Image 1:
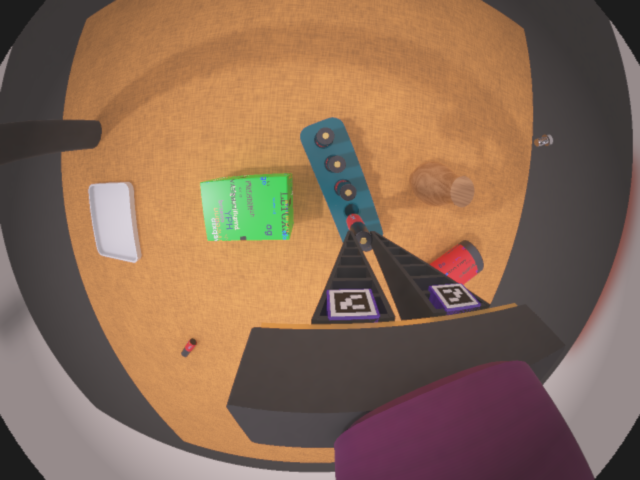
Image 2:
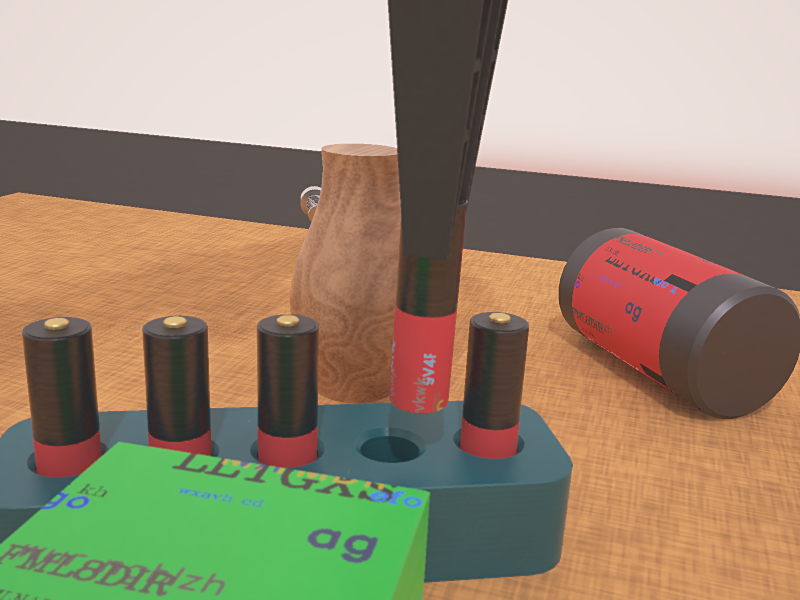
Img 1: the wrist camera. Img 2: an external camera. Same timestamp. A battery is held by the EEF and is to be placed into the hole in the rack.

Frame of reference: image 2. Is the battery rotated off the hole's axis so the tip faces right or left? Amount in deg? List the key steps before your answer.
Tip at (418, 400)
30 mm back along its center line: (428, 283)
If it were straight, that would be at (425, 281)
The difference has a component of 2.4 px right
At about 4.38 px/mm, that's 2.4 / 4.38 = 0.5 mm
Its tail end leans asin(0.5 / 30) = 1° that way, so its tip points left
=> left, 1°
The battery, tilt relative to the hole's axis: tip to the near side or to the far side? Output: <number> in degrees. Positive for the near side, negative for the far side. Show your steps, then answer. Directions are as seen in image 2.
If it were straight, the battery would be seen about 65° from end-on
It's seen about 62° from end-on
Its tail end leans 65 - 62 = 3° to the near side, so its tip points to the far side
=> -3
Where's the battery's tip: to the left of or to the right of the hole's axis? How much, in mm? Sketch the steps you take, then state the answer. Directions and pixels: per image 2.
Tip at (418, 400), hole at (390, 444)
Gap along the axis ≈ 13.2 mm
Pushed straight in, it lands at (415, 448)
Its miss has a component of 25.8 px right
Scale that way ≈ 4.06 px/mm
Offset = 25.8 / 4.06 = 6.4 mm
=> right, 6.4 mm
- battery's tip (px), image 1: (353, 221)
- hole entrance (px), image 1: (352, 211)
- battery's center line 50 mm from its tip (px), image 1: (363, 240)
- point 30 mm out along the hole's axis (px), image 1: (357, 218)
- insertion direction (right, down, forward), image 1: [-0.03, -0.34, 0.94]
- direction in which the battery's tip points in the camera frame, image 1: [0.00, -0.37, 0.93]
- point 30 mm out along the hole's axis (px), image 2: (395, 331)
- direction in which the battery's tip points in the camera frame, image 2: [-0.06, 0.93, 0.36]
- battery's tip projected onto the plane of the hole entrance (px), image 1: (351, 217)
